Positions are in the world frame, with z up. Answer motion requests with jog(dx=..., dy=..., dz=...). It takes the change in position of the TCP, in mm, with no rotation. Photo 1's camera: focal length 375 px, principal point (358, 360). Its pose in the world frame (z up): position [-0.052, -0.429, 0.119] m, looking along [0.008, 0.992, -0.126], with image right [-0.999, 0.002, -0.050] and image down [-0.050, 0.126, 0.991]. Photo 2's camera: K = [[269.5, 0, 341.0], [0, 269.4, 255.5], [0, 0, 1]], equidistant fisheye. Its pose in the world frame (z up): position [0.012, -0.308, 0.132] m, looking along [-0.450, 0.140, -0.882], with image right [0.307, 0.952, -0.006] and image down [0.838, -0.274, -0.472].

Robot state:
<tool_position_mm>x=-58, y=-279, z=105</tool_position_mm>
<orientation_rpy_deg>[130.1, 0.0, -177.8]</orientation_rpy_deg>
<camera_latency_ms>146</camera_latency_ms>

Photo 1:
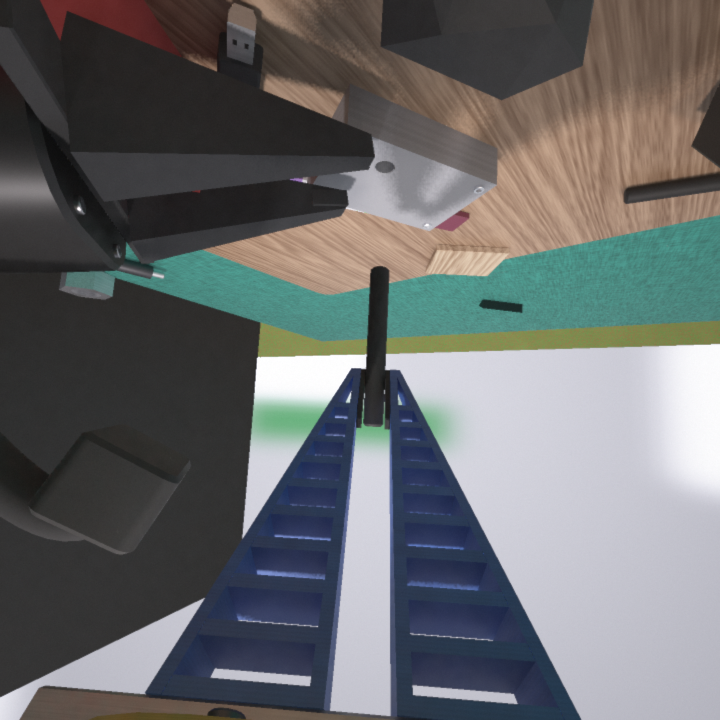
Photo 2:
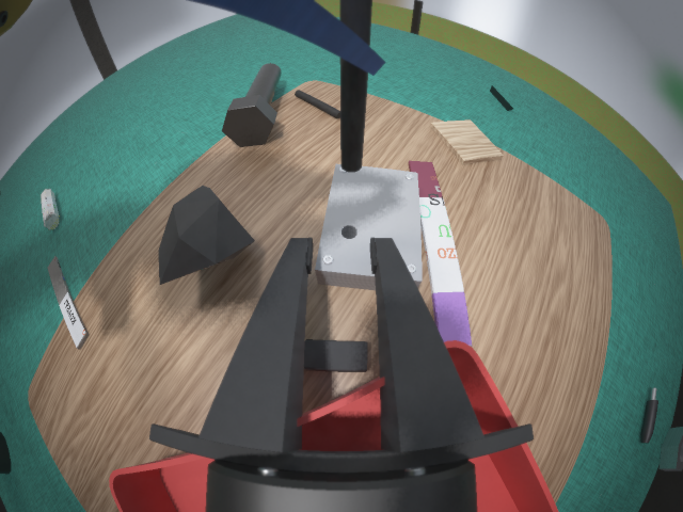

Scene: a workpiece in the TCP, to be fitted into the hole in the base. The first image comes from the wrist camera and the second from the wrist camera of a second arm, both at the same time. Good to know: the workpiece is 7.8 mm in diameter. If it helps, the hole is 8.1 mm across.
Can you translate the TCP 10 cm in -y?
jog(dx=0, dy=-100, dz=0)
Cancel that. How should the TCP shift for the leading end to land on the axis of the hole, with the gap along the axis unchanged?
jog(dx=0, dy=0, dz=0)
